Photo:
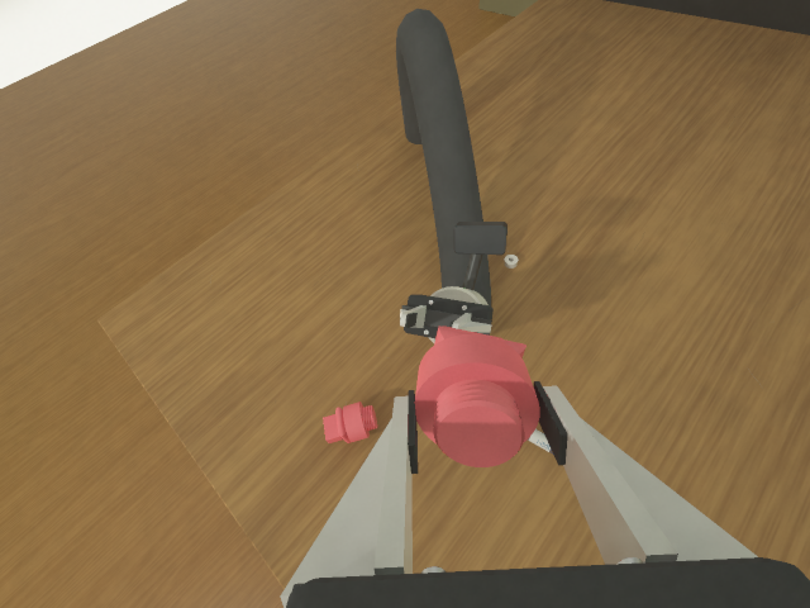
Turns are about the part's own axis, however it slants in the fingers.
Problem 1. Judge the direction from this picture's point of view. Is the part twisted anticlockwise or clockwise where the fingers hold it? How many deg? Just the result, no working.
15.8° clockwise

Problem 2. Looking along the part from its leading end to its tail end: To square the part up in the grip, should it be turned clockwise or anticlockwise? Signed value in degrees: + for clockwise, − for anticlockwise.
+15.8

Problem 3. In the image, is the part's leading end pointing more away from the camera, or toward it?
away
